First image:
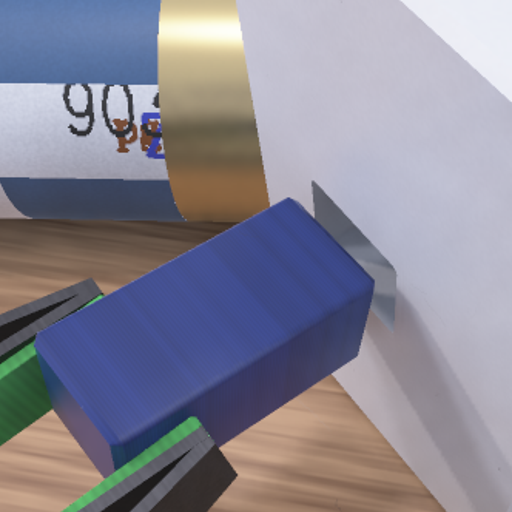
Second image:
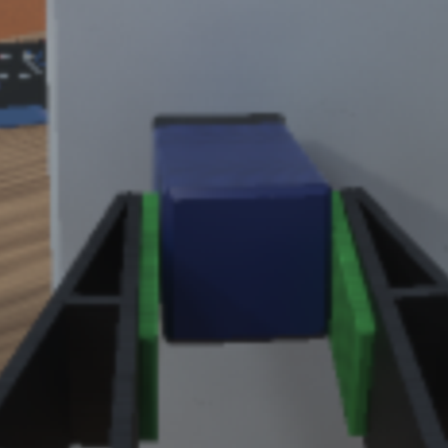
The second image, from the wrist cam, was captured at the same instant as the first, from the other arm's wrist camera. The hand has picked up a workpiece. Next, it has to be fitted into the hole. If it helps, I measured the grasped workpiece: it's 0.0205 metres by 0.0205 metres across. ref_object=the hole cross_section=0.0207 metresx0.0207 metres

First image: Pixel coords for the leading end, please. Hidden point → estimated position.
(329, 276)

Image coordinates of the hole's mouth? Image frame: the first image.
(353, 259)

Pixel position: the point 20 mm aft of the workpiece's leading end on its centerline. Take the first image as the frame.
(224, 339)

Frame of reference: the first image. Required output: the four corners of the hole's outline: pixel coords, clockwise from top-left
(311, 177), (397, 270), (393, 335), (317, 249)

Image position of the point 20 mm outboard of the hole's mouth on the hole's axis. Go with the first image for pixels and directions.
(249, 329)

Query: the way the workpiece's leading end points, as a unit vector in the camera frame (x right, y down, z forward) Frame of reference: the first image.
[0.76, -0.49, 0.43]

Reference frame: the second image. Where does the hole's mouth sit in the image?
(218, 174)

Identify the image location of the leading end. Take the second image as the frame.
(220, 187)

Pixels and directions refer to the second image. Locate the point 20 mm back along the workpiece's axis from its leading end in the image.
(231, 219)

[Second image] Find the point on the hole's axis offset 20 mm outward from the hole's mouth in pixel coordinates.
(224, 228)

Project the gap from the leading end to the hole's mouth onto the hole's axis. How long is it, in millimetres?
4.9 mm

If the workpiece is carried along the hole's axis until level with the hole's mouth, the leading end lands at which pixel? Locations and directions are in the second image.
(218, 175)

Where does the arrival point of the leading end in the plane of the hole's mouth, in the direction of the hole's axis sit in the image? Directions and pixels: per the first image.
(353, 259)

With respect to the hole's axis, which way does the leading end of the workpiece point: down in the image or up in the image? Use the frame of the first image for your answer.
Down

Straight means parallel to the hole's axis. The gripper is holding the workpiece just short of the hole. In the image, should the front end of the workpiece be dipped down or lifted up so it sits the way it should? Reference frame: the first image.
up

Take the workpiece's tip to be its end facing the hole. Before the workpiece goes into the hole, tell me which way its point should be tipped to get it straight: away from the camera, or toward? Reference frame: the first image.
Toward

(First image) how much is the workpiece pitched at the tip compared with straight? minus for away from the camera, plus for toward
-10°

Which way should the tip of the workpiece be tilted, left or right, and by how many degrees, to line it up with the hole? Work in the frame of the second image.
Right, 3 degrees

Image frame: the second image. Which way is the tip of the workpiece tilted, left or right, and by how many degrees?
Left, 3 degrees
